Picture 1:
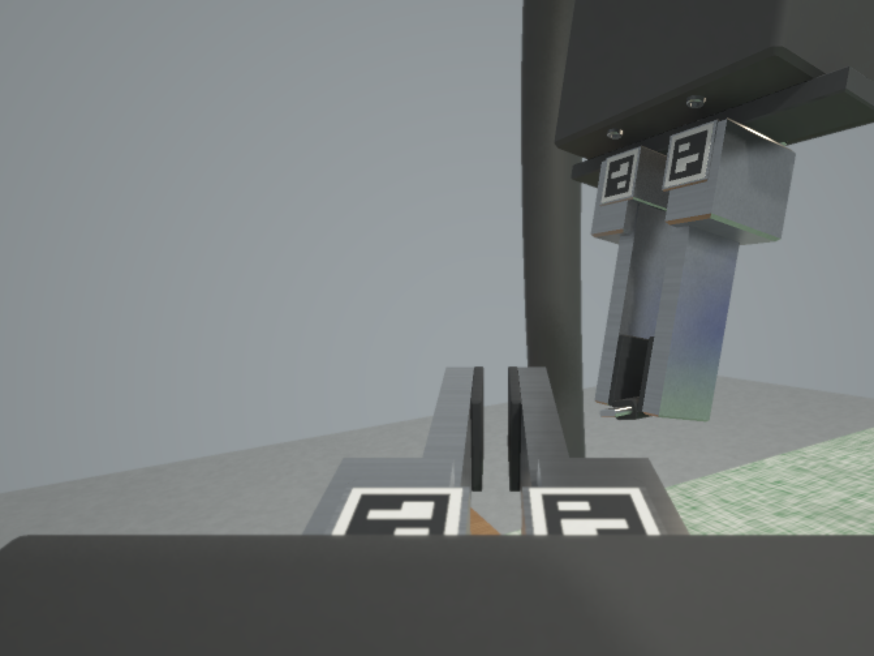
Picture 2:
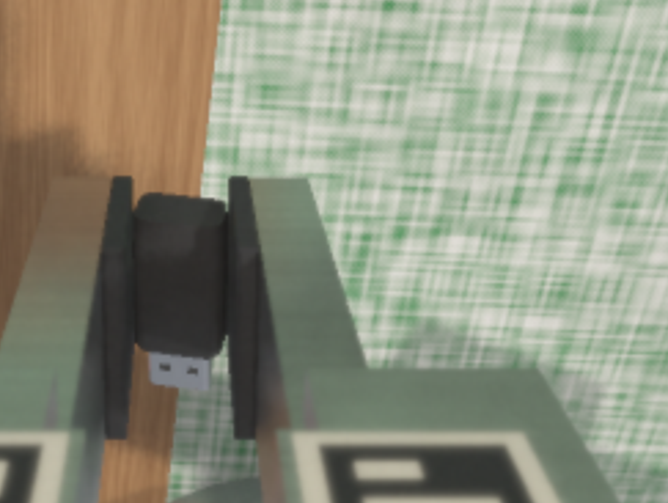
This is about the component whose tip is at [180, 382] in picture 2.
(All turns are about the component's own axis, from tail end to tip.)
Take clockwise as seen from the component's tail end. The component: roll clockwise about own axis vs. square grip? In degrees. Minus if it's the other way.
11
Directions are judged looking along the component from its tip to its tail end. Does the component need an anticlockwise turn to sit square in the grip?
No
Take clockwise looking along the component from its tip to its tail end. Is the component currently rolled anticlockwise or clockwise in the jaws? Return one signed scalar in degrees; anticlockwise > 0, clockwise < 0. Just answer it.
11
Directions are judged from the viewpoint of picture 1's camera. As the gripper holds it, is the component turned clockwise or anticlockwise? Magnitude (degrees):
11° anticlockwise
